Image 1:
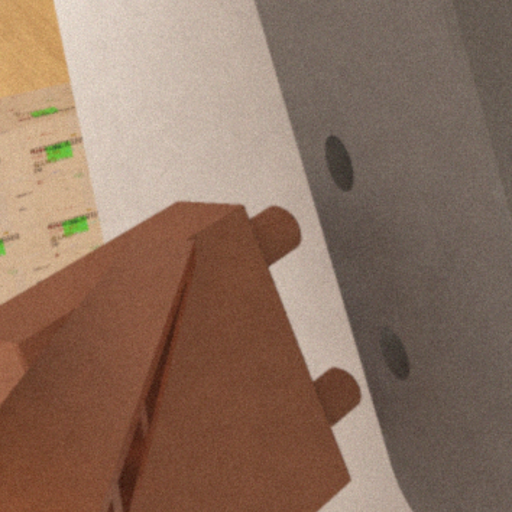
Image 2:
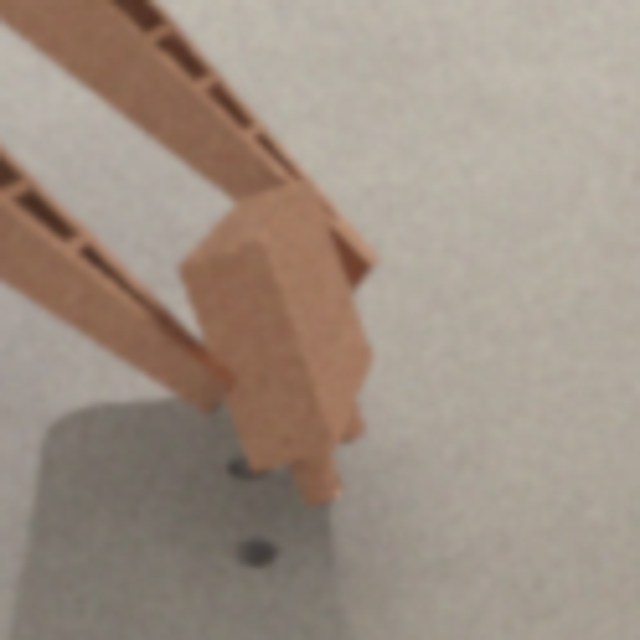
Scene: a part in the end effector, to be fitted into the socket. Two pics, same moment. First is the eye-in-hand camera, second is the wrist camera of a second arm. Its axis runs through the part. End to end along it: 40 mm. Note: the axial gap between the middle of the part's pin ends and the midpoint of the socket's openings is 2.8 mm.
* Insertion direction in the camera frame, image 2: [0.08, 0.88, 0.47]
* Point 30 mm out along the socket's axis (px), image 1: (125, 342)
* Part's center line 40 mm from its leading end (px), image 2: (248, 218)

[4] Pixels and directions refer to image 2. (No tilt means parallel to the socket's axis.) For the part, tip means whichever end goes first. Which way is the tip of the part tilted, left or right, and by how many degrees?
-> Right, 15 degrees
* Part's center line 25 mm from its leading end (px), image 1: (169, 416)

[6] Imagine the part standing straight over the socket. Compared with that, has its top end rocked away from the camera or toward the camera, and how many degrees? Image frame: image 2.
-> Away from the camera, 12 degrees.

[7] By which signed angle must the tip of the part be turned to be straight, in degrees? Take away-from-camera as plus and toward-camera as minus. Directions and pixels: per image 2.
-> +12°
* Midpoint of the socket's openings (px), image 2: (252, 508)
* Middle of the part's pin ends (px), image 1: (317, 307)
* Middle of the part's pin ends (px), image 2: (337, 466)

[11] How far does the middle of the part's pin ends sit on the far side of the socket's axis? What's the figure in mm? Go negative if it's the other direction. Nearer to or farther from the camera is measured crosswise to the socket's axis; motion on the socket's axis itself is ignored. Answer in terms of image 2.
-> 5.8

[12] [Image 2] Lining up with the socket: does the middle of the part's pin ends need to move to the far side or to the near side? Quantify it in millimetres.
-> Near side, 5.8 mm
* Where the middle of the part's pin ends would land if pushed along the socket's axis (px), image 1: (336, 300)
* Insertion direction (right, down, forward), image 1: [0.81, -0.29, 0.50]
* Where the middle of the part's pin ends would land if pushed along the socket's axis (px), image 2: (338, 482)
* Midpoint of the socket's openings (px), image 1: (366, 259)

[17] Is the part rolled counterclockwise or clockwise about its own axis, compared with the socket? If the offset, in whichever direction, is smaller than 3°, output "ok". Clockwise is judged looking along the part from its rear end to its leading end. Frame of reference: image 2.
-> Clockwise

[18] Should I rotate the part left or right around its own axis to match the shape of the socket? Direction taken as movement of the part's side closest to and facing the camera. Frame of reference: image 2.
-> Right

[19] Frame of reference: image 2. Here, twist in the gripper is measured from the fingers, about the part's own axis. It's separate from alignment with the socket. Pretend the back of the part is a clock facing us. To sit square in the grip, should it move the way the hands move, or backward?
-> It should move the way the hands move, 21°.

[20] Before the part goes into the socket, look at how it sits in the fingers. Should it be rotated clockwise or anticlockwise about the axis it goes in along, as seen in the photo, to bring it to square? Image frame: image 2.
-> It should be rotated clockwise.

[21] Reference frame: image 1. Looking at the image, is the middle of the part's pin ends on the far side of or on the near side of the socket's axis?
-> Far side
